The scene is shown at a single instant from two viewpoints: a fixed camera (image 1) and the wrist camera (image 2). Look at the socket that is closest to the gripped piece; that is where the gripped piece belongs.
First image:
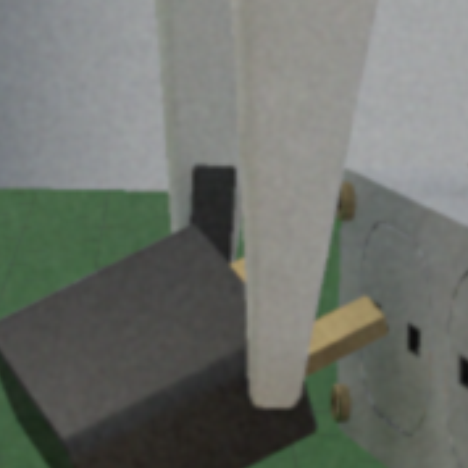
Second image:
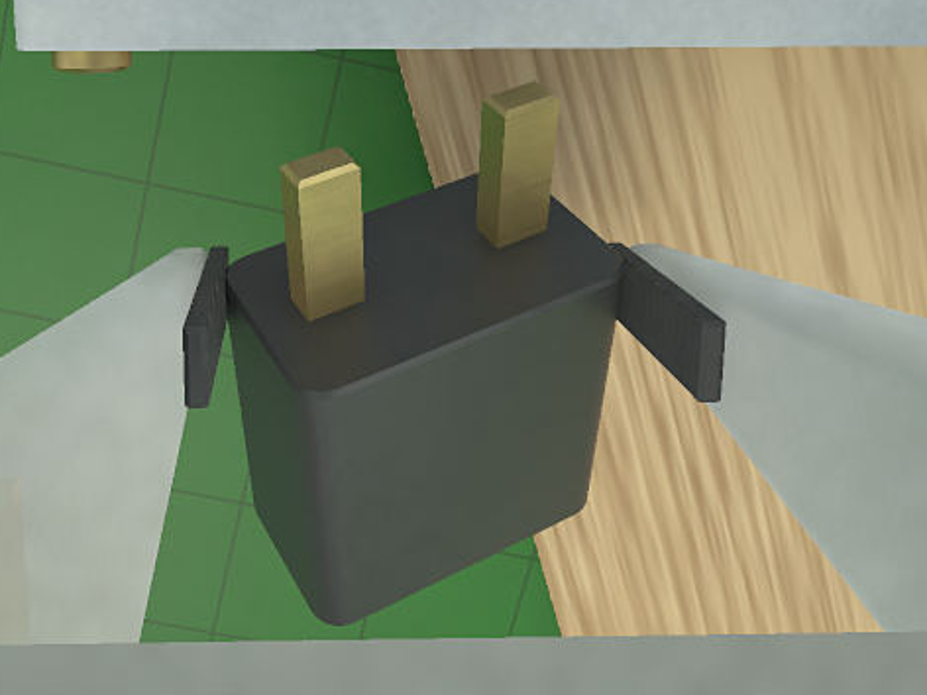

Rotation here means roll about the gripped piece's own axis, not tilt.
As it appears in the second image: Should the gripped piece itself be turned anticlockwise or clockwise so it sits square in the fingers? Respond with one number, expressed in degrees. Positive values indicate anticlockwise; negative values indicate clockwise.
-26
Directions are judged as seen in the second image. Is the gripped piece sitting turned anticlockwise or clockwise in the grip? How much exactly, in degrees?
26° anticlockwise
